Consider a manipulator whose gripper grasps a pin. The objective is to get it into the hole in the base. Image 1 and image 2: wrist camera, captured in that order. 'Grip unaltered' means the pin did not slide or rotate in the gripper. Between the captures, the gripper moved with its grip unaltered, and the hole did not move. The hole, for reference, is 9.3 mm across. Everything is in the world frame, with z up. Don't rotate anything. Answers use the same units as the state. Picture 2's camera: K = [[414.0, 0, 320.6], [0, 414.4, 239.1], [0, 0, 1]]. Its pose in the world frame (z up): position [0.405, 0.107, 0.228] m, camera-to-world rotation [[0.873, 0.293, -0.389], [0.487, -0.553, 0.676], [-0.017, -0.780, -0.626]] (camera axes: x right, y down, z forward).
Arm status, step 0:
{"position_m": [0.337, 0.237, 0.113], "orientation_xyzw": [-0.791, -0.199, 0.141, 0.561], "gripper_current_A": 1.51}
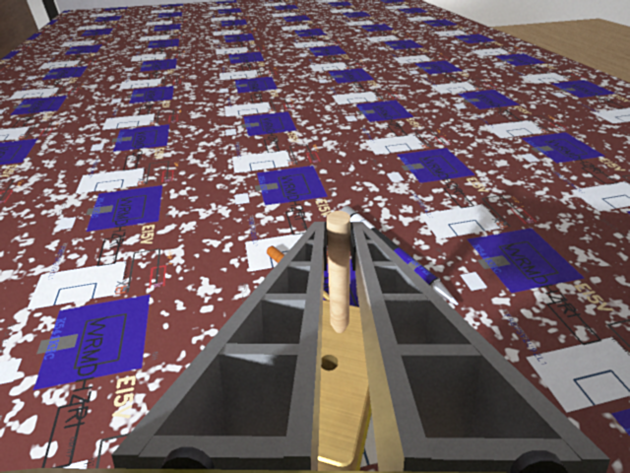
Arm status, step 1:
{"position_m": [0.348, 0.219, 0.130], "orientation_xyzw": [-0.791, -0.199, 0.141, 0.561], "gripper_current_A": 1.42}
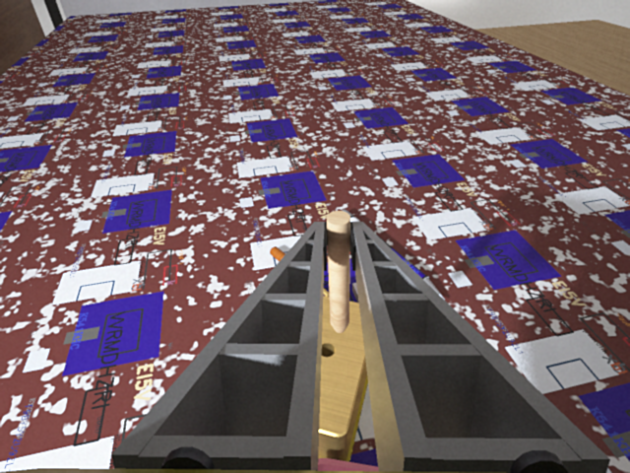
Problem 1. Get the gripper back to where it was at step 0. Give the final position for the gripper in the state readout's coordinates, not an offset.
[0.337, 0.237, 0.113]

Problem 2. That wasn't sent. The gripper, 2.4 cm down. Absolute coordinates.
[0.348, 0.219, 0.106]
